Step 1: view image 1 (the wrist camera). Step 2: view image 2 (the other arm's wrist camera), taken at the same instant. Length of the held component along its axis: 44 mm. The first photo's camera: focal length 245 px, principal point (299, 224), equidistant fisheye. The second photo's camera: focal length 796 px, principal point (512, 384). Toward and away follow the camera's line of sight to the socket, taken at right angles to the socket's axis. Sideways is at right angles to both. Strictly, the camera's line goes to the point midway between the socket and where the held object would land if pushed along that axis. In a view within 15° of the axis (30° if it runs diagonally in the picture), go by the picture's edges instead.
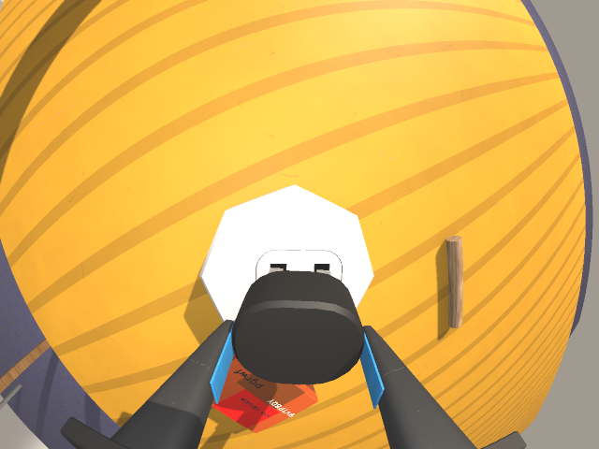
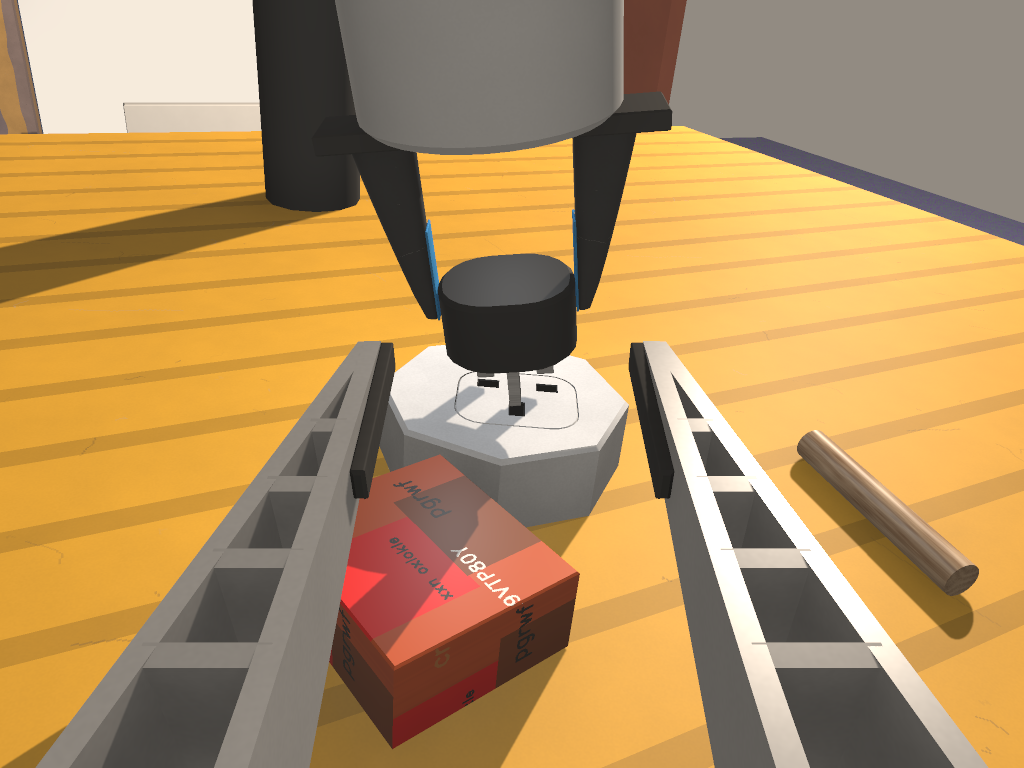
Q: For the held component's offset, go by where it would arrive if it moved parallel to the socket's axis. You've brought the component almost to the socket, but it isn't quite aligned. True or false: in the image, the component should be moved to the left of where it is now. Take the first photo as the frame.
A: False
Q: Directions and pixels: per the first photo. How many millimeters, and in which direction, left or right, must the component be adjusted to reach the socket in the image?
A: 0.7 mm, right
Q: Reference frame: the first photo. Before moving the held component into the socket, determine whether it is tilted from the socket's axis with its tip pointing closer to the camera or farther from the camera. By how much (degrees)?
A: 2° closer
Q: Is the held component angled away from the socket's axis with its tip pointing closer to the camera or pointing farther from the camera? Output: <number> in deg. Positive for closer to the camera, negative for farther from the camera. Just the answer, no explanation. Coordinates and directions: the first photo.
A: 2
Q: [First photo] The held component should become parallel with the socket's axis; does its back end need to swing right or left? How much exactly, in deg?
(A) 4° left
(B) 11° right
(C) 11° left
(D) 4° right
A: B
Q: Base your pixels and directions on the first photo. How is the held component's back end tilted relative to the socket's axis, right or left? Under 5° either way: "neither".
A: left
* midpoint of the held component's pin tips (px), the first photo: (298, 290)
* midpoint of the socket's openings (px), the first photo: (299, 287)
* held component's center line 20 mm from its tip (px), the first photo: (298, 312)
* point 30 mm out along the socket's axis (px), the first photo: (311, 315)
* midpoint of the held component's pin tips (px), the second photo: (515, 387)
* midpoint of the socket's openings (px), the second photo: (517, 398)
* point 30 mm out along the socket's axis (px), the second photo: (524, 323)
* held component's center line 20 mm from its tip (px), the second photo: (511, 341)
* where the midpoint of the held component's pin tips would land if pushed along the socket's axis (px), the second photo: (514, 397)
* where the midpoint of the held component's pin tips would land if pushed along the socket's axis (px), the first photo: (297, 286)
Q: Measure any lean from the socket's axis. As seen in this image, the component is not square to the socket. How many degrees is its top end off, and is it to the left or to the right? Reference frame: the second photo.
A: 9 degrees, to the left
